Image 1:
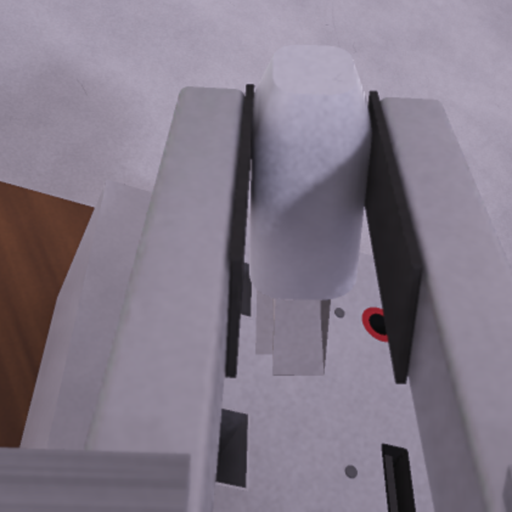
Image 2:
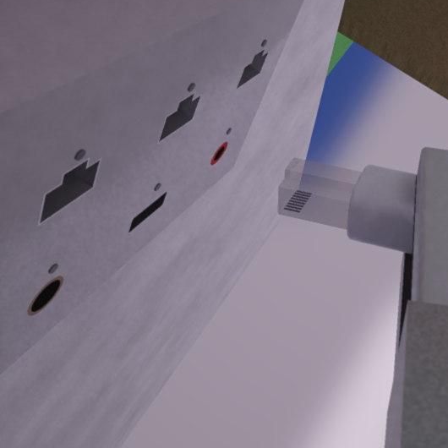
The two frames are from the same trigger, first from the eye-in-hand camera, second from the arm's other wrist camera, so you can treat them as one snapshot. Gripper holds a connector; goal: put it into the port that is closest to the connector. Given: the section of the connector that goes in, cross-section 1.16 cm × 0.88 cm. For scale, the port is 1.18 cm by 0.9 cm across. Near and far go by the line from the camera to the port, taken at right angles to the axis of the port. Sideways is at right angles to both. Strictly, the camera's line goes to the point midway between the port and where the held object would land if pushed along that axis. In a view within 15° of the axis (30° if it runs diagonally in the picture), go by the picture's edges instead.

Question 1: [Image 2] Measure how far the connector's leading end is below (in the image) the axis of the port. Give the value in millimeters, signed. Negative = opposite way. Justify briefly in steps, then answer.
Tip at [288, 185], port at [180, 118]
Gap along the axis ≈ 26.7 mm
Pushed straight in, it lands at [180, 117]
Its miss has a component of 0.2 px toward the top of the picture
Scale that way ≈ 4.86 px/mm
Offset = 0.2 / 4.86 = 0.0 mm
So: 0.0
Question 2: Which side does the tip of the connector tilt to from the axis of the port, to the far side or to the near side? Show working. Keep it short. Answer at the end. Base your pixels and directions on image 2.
If it were straight, the connector would be seen about 82° from end-on
It's seen about 72° from end-on
Its tail end leans 82 - 72 = 10° to the near side, so its tip points to the far side
So: Far side
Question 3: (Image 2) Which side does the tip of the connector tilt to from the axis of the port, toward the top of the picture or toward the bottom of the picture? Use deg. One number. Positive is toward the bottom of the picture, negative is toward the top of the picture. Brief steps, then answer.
Tip at [288, 185]
20 mm back along its center line: [381, 206]
If it were straight, that would be at [369, 236]
The difference has a component of 31.6 px toward the top of the picture
At about 4.9 px/mm, that's 31.6 / 4.9 = 6.4 mm
Its tail end leans asin(6.4 / 20) = 19° that way, so its tip points toward the bottom of the picture
So: 19
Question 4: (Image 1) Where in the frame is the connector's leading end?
[297, 341]
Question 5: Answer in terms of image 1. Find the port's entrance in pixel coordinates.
[225, 445]
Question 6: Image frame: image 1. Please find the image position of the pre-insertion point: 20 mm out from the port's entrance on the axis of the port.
[277, 369]
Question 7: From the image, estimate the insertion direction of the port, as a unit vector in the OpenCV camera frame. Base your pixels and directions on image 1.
[-0.40, 0.74, 0.53]
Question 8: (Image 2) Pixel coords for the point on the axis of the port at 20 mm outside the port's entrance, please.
[261, 168]
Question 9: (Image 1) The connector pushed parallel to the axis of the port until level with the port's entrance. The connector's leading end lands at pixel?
[225, 445]
